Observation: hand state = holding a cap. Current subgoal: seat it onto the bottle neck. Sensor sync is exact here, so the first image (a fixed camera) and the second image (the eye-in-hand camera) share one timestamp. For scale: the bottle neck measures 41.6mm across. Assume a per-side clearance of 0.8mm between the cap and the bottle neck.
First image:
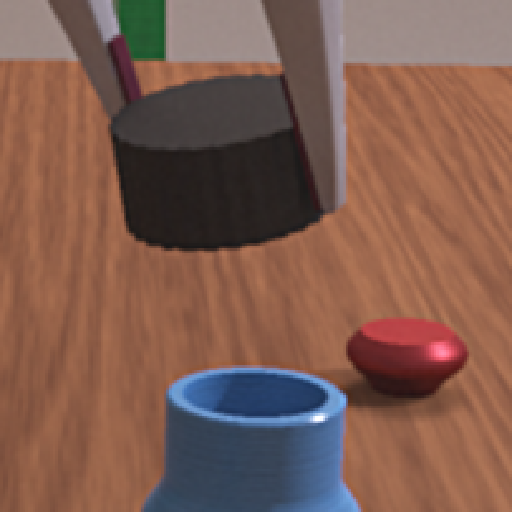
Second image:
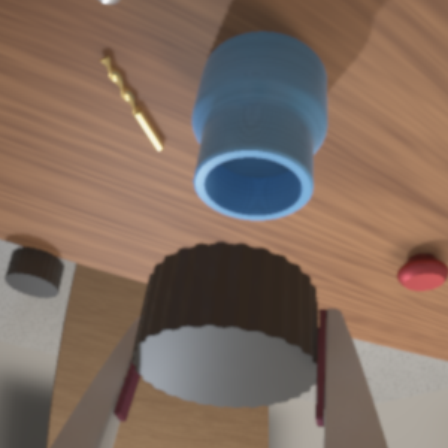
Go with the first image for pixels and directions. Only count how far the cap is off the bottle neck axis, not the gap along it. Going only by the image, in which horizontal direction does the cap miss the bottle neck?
Leftward
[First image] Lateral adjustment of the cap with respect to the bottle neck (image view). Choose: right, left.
Right
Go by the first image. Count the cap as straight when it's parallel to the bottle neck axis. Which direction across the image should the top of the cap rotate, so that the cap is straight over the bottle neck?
Right
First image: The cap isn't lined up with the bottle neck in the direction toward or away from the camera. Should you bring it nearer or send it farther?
Farther
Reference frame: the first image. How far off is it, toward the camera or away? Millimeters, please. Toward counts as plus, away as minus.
+8.8 mm
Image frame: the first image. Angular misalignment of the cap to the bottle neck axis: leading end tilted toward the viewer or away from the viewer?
away
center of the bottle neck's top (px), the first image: (255, 394)
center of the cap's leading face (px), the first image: (231, 209)
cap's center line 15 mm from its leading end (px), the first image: (221, 144)
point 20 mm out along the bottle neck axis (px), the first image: (258, 310)
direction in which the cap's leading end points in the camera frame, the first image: [0.14, 0.88, 0.46]
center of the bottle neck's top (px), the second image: (253, 189)
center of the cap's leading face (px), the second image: (231, 298)
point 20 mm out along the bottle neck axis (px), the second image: (248, 239)
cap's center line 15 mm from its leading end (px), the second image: (227, 346)
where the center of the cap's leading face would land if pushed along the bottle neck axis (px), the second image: (244, 169)
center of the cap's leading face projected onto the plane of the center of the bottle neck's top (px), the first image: (225, 405)
